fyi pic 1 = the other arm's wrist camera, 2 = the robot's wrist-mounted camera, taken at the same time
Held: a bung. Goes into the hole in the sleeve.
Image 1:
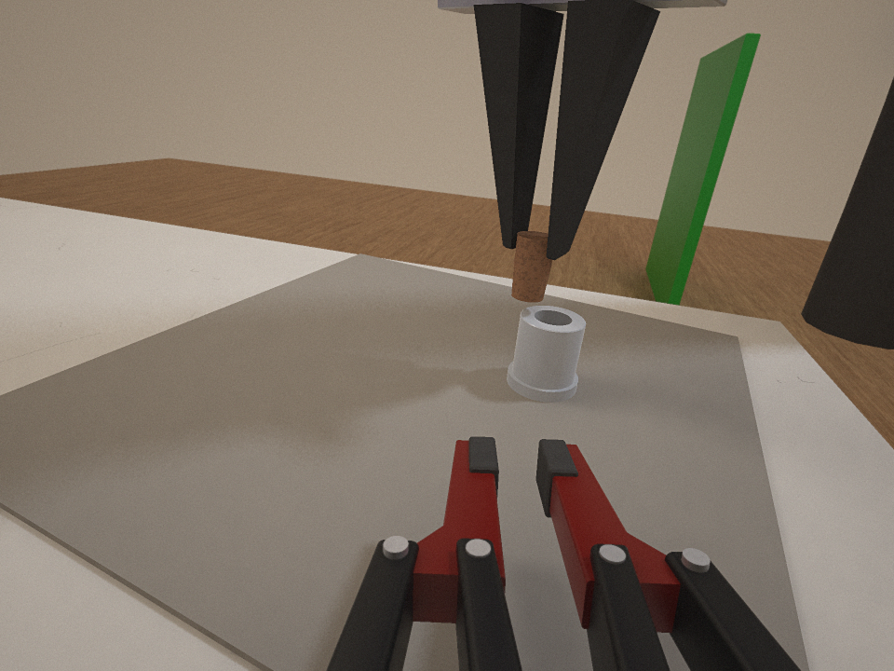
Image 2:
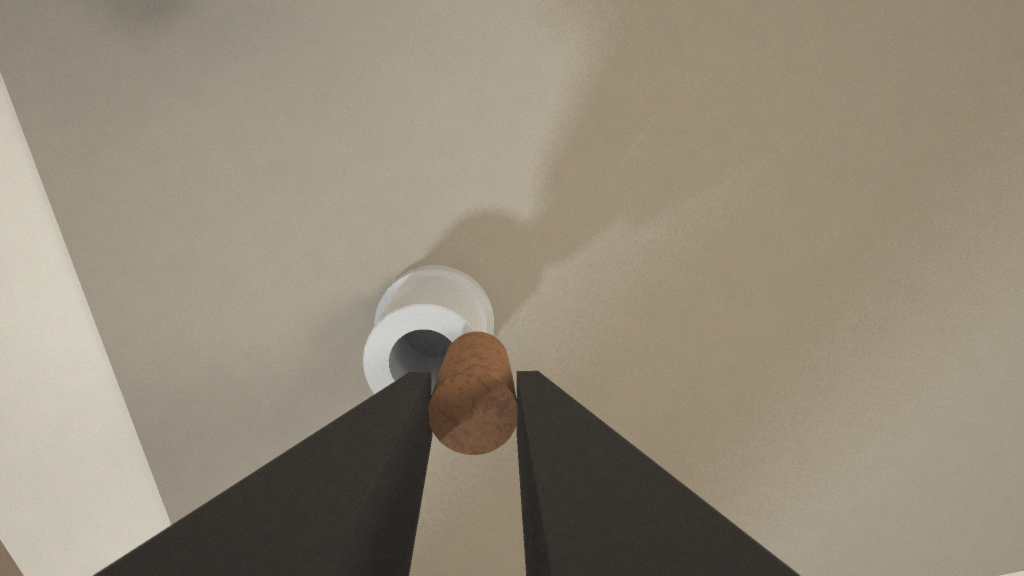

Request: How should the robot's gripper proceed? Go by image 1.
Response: Move the bung 13.1 mm to the right and 2.4 mm nearer to the camera. Then push it straight in.
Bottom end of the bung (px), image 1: (527, 296)
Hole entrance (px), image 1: (553, 317)
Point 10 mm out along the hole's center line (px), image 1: (556, 297)
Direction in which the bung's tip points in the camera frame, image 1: [-0.09, 0.90, 0.42]
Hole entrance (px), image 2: (424, 363)
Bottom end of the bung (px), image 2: (477, 361)
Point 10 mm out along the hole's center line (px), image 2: (420, 378)
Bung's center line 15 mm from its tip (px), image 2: (475, 386)
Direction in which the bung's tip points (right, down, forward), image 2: [-0.02, -0.26, 0.97]
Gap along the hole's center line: 7.3 mm
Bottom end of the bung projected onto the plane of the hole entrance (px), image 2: (477, 350)
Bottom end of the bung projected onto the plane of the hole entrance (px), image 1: (524, 311)

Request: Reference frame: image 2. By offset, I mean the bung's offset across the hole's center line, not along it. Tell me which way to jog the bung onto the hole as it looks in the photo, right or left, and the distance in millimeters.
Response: Left, 12.2 millimeters

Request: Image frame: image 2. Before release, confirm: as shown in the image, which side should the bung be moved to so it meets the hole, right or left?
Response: Left
